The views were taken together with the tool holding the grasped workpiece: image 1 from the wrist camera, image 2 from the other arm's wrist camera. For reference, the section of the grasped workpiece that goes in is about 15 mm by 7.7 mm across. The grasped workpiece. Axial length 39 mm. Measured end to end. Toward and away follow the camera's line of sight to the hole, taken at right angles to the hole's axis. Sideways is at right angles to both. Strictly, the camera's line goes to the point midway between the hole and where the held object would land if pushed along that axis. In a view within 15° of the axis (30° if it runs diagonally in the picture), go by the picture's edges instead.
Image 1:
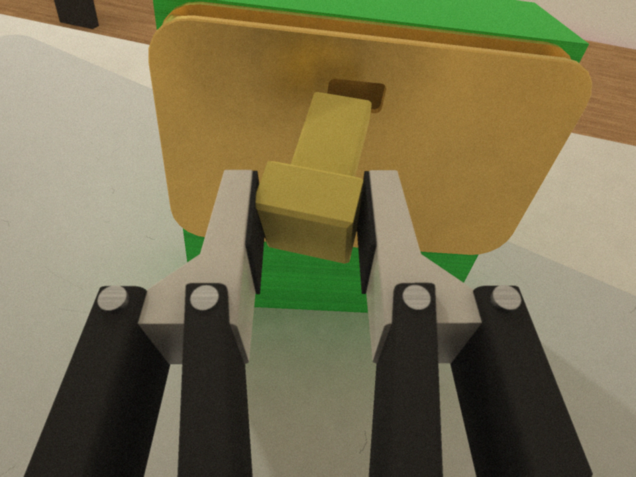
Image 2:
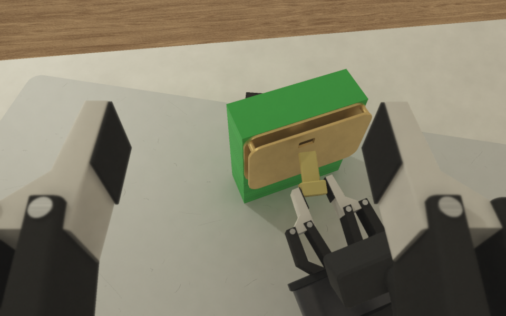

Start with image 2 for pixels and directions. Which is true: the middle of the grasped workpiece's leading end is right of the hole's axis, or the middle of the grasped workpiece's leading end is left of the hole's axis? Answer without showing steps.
Left
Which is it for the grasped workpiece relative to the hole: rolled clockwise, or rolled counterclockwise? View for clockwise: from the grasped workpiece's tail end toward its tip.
Counterclockwise
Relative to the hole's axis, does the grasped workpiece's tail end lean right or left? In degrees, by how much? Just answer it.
21 deg left
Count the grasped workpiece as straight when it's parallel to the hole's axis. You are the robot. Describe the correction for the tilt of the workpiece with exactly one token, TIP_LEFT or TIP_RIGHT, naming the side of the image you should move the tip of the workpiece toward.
TIP_LEFT
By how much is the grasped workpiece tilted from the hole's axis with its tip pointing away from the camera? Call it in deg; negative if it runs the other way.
-17
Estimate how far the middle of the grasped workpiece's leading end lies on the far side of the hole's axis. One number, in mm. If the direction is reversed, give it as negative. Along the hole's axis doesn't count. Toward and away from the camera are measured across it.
-3
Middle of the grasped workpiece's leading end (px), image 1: (342, 106)
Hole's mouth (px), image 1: (355, 96)
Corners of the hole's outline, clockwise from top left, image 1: (329, 78), (387, 84), (380, 113), (325, 108)
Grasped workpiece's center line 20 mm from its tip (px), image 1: (324, 169)
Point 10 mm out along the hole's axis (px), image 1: (359, 113)
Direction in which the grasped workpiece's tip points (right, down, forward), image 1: [0.24, -0.88, 0.41]
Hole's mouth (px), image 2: (306, 143)
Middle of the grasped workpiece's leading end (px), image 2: (307, 152)
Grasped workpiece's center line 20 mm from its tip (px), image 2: (310, 174)
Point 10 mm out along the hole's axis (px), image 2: (311, 151)
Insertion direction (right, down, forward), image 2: [-0.37, -0.79, 0.48]
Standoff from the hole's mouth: 10 mm
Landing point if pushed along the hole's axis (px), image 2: (302, 143)
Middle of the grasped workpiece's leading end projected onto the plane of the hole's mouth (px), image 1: (339, 90)
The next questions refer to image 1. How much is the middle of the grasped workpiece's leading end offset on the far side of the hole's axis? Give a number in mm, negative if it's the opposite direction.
-3
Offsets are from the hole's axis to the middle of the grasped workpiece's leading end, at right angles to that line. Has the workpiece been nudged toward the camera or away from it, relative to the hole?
Toward it
